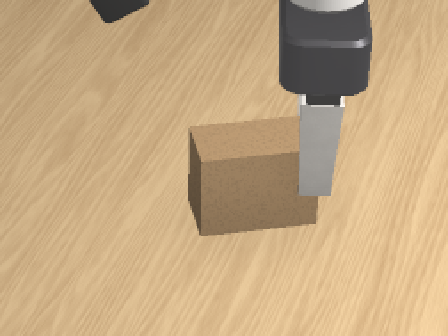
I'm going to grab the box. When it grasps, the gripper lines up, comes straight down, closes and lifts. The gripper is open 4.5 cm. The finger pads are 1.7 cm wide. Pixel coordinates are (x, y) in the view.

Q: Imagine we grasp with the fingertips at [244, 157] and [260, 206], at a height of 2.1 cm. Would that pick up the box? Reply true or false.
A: true
